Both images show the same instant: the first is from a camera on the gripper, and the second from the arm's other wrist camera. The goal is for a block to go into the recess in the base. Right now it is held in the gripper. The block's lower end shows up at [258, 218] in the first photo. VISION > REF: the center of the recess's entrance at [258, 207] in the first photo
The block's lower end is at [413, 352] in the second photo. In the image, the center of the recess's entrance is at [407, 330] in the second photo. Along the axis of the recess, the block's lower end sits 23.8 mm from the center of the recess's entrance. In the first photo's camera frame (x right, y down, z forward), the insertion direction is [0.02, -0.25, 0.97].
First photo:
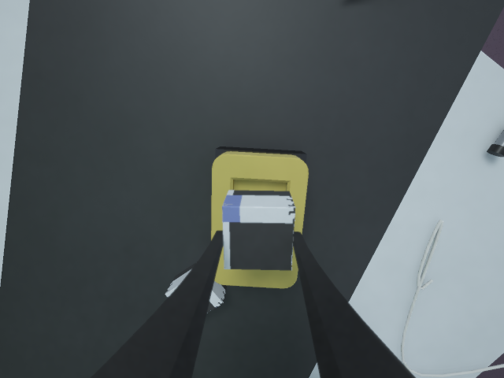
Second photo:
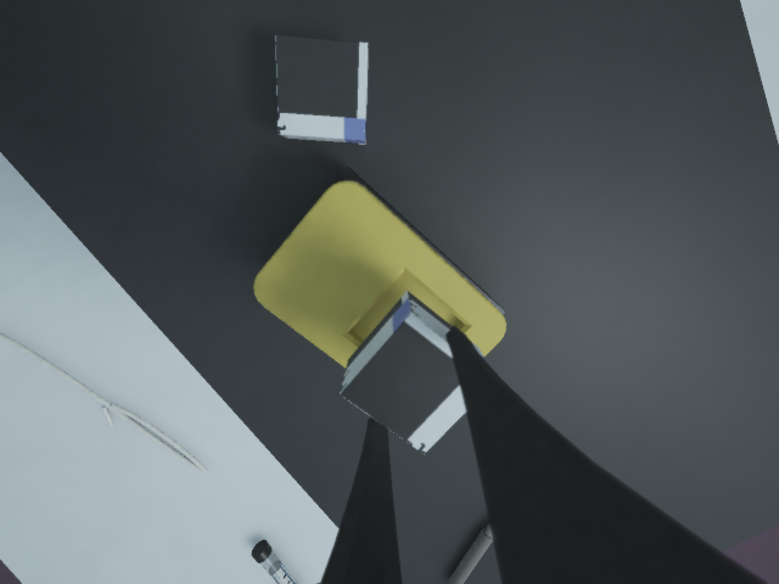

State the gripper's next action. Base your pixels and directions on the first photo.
Tilt the block's back end 3° toward the viewer, pivoting on its leading end. Twist it 2° clockwise, as seen from its back end. Shift the block 0.6 mm away from the viewer. Then guide it straight in.
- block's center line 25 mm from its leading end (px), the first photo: [258, 236]
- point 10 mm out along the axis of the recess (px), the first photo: [258, 212]
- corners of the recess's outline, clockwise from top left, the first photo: [232, 180], [287, 183], [283, 234], [231, 231]
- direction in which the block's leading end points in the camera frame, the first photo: [0.02, -0.30, 0.95]
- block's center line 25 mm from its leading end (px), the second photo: [417, 381]
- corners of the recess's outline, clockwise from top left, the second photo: [404, 272], [466, 326], [409, 382], [347, 334]
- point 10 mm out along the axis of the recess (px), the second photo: [409, 338]
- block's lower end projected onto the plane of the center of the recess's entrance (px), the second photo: [408, 330]
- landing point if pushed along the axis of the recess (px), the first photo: [258, 207]
